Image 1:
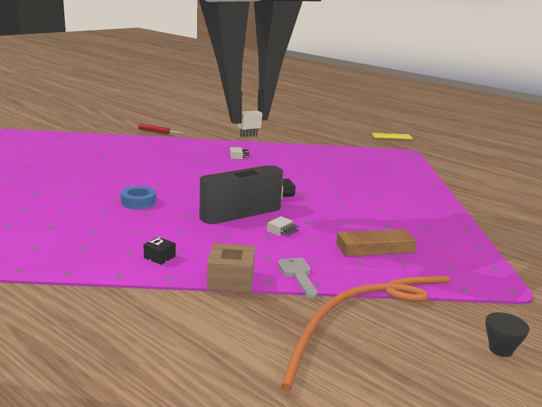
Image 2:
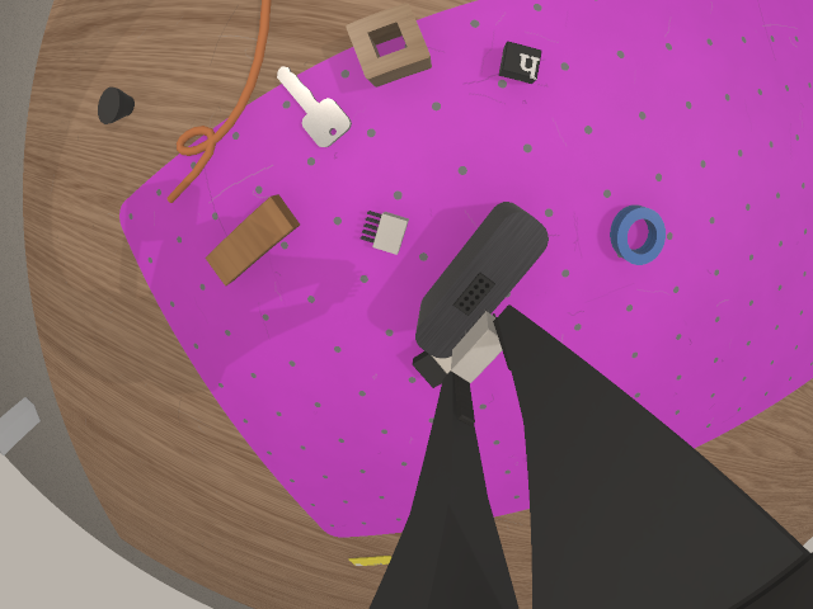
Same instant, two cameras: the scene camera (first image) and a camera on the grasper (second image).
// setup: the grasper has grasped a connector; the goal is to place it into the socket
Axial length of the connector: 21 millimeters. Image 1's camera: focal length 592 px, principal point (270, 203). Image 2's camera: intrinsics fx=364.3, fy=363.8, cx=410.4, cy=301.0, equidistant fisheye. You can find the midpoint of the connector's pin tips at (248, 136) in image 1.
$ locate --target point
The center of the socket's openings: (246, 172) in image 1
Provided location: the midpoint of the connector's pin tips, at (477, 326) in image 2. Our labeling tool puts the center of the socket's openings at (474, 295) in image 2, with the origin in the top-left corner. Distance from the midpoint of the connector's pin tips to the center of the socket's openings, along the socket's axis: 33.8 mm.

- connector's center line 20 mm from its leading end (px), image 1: (250, 113)
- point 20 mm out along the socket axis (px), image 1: (247, 151)
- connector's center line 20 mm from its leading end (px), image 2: (479, 355)
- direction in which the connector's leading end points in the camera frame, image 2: [0.14, -0.38, 0.91]
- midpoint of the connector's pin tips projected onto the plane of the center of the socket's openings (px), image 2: (471, 292)
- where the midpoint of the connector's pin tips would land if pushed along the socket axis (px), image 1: (246, 173)
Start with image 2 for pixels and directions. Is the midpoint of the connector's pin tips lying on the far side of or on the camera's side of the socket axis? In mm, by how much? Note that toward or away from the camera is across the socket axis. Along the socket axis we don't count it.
camera's side, 1.4 mm
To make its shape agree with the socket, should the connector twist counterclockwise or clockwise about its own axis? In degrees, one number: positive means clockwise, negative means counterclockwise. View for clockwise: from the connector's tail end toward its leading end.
1
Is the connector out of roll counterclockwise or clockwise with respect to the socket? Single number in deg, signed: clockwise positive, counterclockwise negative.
-1
